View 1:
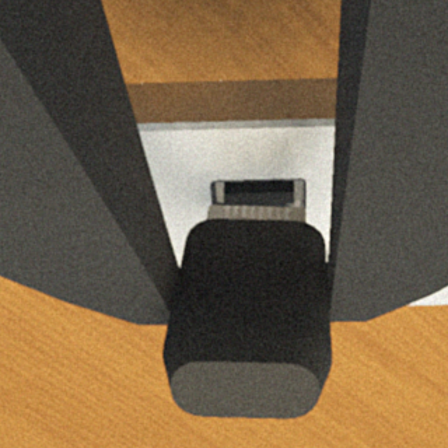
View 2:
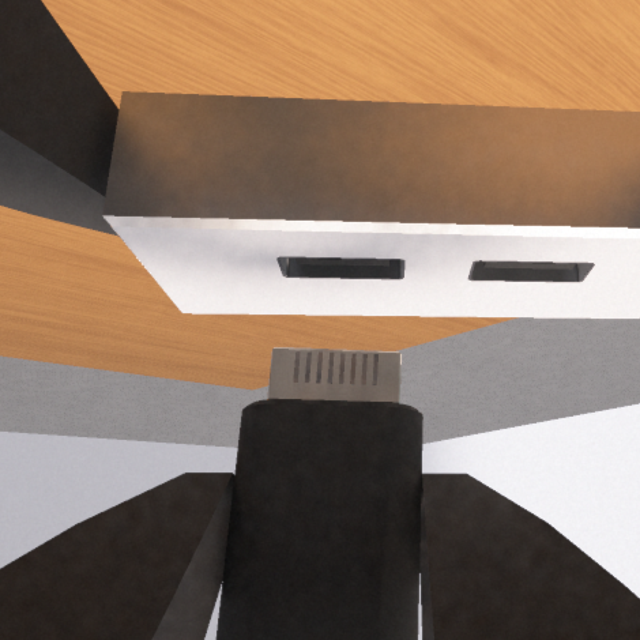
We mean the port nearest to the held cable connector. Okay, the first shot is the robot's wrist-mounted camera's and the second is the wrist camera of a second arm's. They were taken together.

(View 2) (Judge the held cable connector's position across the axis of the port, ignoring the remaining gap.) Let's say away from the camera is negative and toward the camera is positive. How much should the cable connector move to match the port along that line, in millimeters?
-2.6 mm
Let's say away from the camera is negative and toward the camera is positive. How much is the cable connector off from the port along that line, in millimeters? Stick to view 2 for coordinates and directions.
+2.6 mm
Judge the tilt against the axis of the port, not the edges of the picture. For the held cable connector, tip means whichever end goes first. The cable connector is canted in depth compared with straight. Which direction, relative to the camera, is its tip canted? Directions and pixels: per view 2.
Away from the camera
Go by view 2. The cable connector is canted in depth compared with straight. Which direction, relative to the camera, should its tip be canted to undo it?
Toward the camera
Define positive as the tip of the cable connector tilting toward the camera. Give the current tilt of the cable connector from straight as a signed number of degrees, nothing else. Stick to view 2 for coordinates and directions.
-4
